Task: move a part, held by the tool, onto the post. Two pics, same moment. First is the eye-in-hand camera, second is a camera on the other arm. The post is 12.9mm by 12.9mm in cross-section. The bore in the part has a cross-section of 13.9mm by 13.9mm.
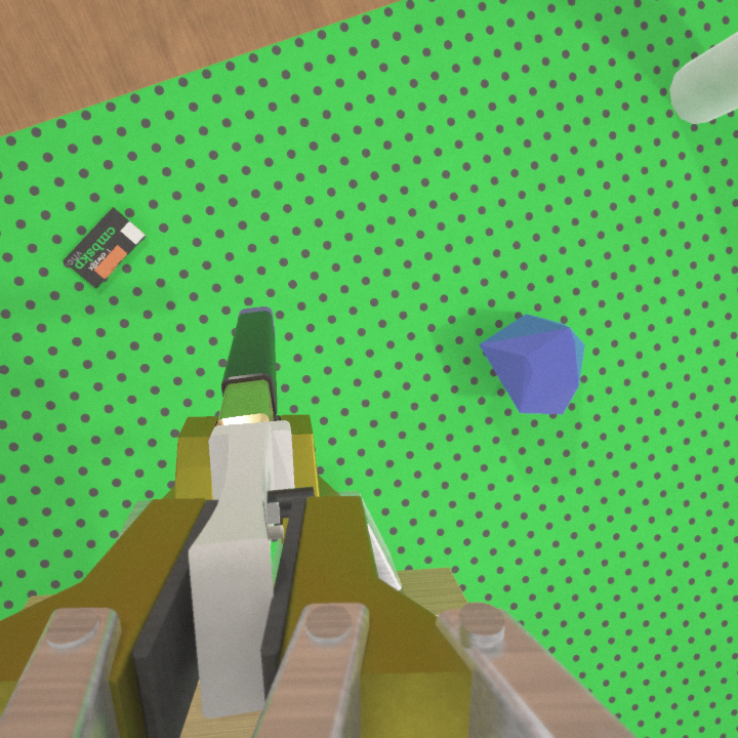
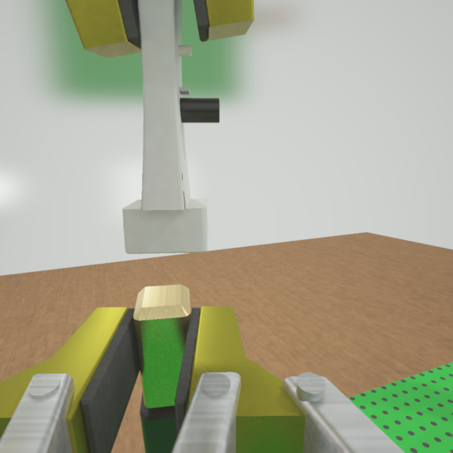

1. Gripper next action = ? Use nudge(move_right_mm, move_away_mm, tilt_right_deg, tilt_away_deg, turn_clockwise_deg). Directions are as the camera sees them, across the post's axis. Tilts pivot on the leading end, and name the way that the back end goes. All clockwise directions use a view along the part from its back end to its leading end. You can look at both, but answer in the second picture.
nudge(-2.8, -1.2, -2, -10, -4)

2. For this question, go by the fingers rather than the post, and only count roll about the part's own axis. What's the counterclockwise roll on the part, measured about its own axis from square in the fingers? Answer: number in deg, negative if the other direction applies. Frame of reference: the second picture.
2
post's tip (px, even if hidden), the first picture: (245, 442)
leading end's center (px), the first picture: (254, 459)
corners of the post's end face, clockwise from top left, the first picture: (224, 428), (261, 423), (266, 456), (230, 461)
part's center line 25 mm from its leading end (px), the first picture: (250, 498)
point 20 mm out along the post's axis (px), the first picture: (241, 481)
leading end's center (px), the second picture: (170, 243)
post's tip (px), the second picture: (162, 295)
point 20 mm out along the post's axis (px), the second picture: (155, 216)
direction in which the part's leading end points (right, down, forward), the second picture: [0.01, 0.98, 0.20]
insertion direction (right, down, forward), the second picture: [0.00, 0.93, 0.36]
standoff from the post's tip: 13 mm
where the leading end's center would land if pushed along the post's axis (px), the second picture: (174, 291)
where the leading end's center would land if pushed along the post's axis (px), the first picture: (255, 435)

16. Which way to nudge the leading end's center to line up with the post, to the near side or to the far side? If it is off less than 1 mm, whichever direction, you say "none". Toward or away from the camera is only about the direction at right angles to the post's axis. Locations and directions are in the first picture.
far side

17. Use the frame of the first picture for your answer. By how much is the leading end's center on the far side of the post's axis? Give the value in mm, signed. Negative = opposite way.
-2

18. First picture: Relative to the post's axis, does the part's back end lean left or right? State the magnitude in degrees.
left, 1 degree

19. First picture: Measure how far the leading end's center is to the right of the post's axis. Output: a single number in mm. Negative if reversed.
2

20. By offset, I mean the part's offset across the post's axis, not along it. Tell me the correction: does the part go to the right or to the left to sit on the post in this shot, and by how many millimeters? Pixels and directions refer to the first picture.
To the left, 2 millimeters
